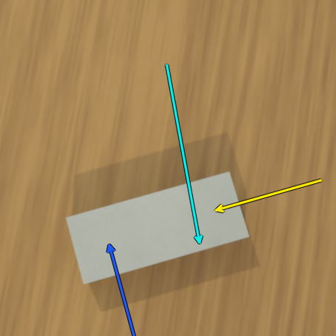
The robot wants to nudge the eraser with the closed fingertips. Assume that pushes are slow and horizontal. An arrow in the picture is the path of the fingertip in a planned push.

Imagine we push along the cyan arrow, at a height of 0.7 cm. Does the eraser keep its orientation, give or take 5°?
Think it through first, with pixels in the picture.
The push goes from [166, 65] to [199, 242].
In the picture, it goes mostly down.
The center of mass is at [157, 228].
The push's line passes right of the center of mass.
Pushing down, right of the center of mass, turns it clockwise.
Answer: No.
